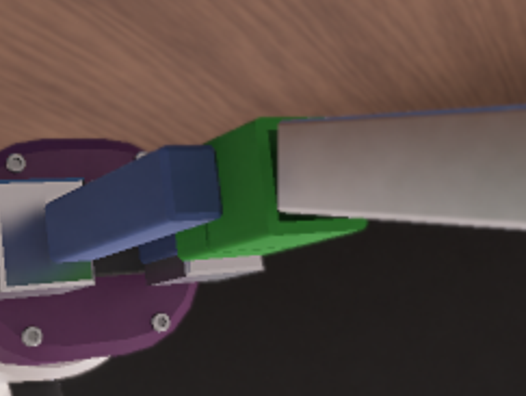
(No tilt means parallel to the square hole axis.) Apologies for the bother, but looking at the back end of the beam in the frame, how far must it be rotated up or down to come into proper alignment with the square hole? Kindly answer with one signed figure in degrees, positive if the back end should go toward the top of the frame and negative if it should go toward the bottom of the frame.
+11°
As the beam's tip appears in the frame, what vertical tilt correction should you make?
Tip tilted down
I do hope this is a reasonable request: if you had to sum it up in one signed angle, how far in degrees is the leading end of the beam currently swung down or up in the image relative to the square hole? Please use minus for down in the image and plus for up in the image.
+11°
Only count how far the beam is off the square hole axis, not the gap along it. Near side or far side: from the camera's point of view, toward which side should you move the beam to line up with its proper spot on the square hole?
Far side
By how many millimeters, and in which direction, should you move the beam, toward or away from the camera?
3.6 mm away from the camera
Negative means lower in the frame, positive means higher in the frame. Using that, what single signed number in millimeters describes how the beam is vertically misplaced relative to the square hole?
+1.1 mm
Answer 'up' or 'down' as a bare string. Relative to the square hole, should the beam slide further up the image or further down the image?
down
